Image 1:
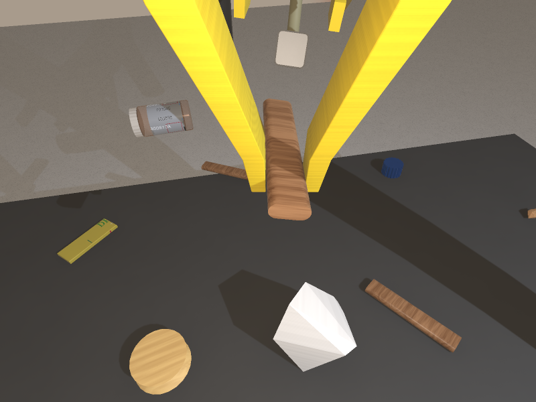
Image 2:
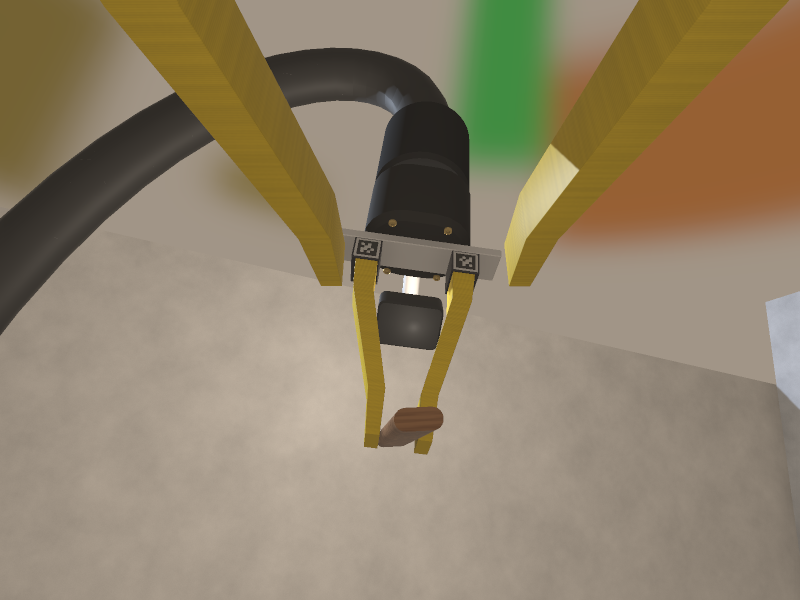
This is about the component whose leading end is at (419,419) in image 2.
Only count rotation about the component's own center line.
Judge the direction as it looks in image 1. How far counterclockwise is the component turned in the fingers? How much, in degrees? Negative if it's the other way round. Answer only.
-10
